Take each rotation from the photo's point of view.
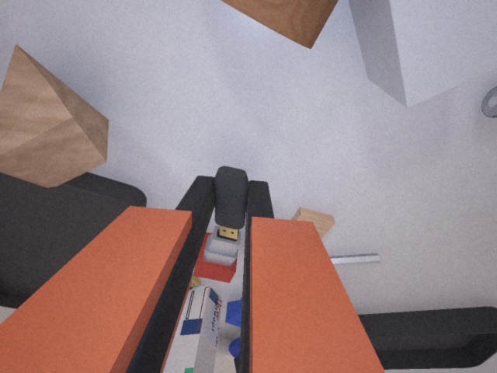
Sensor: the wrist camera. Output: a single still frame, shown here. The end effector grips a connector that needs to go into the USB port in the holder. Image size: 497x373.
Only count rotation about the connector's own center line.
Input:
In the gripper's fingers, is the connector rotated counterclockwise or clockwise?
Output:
clockwise
